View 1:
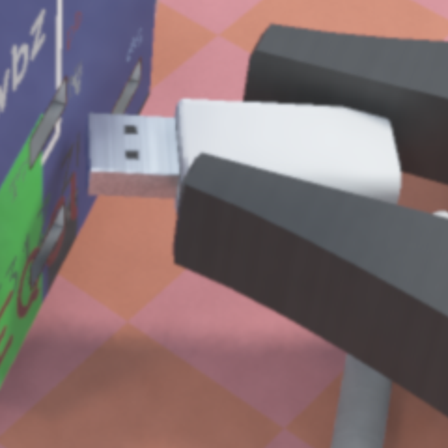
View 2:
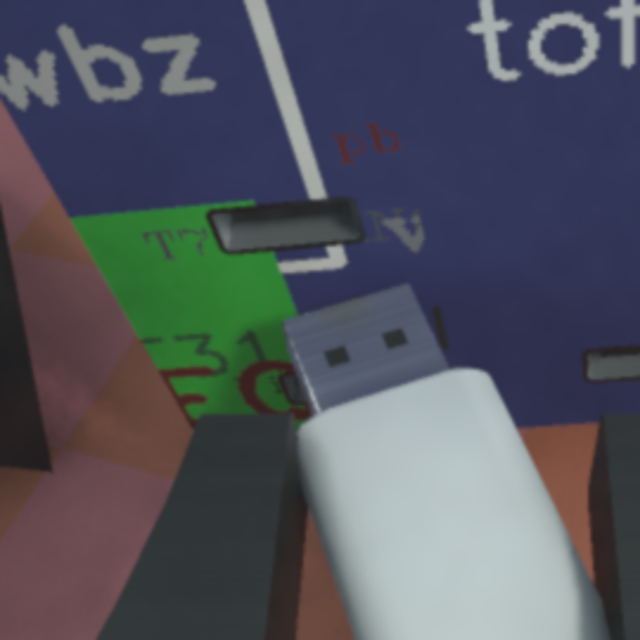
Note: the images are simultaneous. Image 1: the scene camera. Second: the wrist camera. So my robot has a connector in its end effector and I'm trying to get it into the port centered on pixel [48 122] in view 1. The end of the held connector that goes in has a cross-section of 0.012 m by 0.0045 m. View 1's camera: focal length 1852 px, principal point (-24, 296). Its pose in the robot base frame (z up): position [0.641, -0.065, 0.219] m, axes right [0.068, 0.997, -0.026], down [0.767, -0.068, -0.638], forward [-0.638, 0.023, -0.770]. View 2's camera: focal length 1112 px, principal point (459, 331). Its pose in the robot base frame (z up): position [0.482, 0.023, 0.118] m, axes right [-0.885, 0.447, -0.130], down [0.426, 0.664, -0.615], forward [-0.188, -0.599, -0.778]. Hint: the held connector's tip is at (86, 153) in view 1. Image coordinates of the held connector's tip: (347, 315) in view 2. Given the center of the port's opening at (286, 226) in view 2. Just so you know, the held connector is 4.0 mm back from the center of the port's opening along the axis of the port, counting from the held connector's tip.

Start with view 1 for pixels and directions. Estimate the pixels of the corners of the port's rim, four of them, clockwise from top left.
(65, 78), (65, 104), (30, 167), (30, 141)
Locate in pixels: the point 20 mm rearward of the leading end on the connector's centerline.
(236, 161)
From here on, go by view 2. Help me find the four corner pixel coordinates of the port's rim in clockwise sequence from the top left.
(211, 214), (349, 200), (360, 238), (227, 250)
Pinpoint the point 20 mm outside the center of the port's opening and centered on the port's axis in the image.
(261, 414)
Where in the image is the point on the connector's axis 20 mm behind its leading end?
(424, 496)
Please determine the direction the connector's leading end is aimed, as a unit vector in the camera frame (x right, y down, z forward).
[-0.37, -0.74, 0.56]
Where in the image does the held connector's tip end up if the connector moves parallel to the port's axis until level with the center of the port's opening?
(350, 282)
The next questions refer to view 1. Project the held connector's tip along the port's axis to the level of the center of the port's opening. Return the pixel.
(59, 145)
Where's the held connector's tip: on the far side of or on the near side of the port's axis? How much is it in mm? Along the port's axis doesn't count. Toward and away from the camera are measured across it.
8.7 mm to the far side
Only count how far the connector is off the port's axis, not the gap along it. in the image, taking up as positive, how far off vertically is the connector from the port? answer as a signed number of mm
-2.5 mm
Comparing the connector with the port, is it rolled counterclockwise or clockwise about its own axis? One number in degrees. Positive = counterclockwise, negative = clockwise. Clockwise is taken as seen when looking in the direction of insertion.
-7
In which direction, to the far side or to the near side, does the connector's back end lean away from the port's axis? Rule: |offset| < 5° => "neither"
far side
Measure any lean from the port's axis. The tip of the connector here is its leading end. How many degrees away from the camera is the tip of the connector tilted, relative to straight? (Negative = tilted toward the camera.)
-18°
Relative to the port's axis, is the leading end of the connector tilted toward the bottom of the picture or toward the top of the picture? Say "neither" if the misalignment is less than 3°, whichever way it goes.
down
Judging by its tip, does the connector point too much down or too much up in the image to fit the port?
down
